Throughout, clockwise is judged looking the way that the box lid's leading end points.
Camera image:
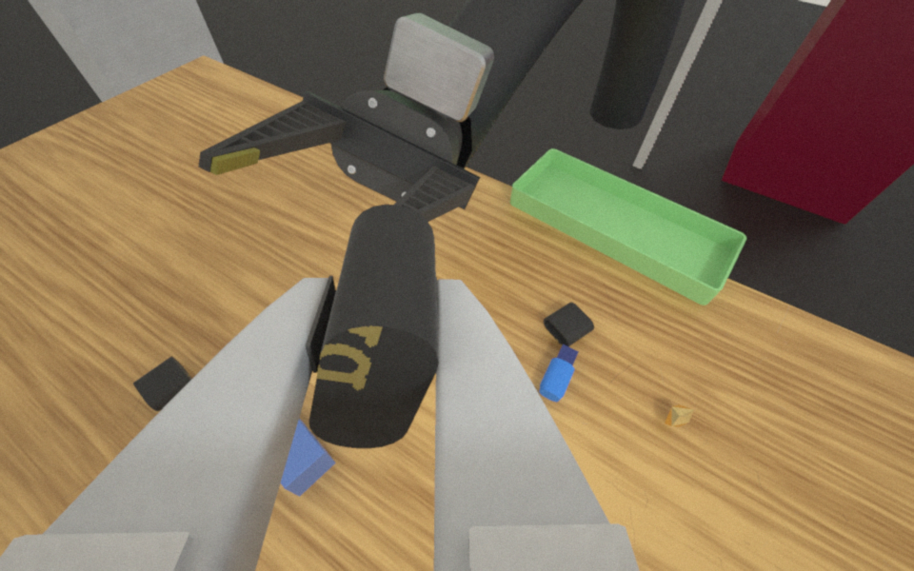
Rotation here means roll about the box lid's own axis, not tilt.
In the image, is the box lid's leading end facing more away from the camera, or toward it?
away
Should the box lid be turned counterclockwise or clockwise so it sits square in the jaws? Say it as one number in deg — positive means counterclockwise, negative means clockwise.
16
